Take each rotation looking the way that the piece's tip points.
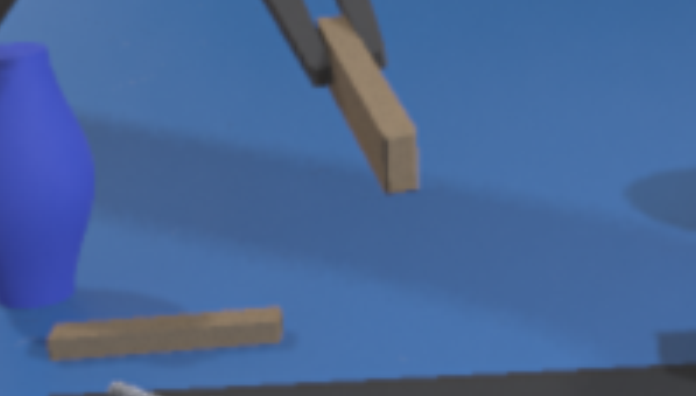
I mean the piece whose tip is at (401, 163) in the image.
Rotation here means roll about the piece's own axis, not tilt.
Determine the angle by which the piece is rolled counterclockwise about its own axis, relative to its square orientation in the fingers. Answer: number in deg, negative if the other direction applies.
10
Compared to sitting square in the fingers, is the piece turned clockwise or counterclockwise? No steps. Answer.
Counterclockwise
